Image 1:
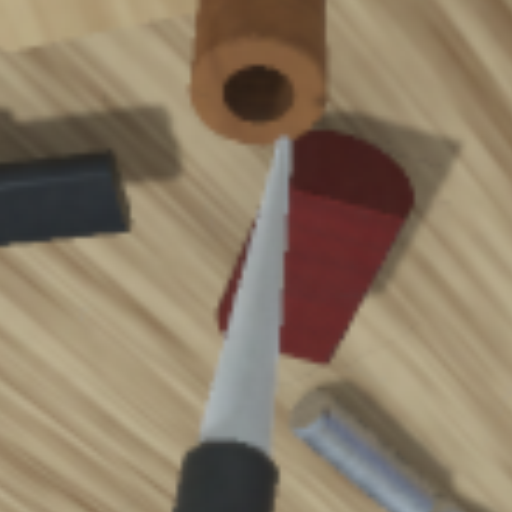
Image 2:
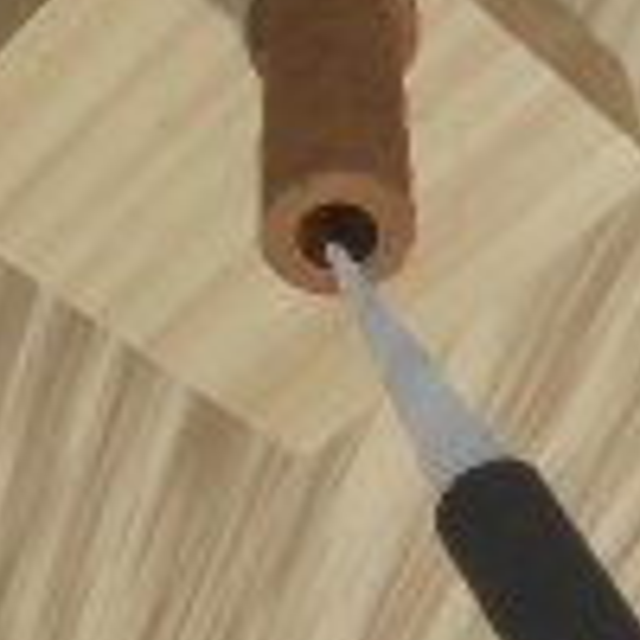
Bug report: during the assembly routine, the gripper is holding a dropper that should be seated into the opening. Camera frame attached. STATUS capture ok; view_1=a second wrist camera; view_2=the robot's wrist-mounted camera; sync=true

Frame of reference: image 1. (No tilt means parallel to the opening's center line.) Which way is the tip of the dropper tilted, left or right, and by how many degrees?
Right, 7 degrees
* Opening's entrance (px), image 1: (258, 94)
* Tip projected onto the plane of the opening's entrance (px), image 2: (332, 208)
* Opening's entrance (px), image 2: (337, 236)
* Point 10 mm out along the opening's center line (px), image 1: (256, 157)
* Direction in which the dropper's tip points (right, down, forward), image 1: [0.18, -0.93, 0.31]
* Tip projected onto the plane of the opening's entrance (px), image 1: (285, 105)
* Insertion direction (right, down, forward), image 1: [0.08, -0.81, 0.57]
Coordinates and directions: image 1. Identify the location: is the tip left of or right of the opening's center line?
Right
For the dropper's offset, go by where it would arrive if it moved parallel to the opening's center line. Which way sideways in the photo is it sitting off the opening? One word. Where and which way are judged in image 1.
right
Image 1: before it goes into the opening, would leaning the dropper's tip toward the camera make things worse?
yes
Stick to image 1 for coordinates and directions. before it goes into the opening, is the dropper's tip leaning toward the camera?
yes
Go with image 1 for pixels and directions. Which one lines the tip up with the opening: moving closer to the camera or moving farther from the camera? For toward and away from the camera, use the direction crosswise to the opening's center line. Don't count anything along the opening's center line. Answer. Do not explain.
Closer
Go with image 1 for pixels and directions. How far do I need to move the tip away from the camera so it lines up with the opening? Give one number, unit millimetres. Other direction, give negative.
-1.2
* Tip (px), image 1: (284, 141)
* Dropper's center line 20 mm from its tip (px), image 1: (255, 320)
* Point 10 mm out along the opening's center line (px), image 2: (339, 308)
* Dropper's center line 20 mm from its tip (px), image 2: (417, 388)
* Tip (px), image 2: (334, 250)
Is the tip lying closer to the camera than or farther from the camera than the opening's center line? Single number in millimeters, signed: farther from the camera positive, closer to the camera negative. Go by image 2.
-2.9
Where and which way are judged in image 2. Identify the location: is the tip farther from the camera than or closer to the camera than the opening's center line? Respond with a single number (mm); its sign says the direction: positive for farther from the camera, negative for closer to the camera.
-2.9
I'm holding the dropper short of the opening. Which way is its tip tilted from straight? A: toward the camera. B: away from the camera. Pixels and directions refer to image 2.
B
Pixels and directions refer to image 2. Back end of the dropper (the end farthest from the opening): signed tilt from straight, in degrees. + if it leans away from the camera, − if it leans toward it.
-3°
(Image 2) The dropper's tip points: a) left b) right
a
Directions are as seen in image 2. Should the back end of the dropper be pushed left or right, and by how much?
Left, 17°
